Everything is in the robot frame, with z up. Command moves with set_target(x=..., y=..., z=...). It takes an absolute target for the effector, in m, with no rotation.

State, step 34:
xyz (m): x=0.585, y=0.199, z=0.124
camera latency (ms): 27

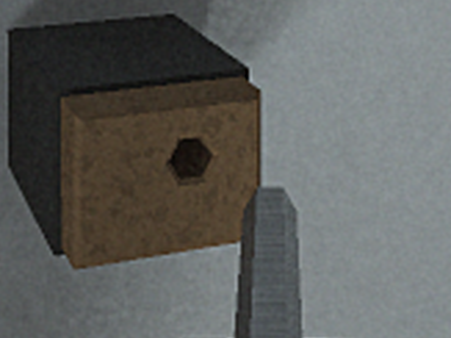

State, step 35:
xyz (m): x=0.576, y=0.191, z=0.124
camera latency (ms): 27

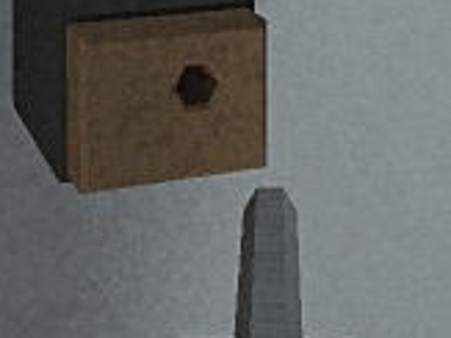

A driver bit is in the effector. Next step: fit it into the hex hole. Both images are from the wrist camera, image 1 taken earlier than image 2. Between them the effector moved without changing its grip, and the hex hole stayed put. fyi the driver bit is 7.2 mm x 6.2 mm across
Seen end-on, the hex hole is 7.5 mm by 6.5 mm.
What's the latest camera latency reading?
27 ms
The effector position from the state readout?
x=0.576, y=0.191, z=0.124
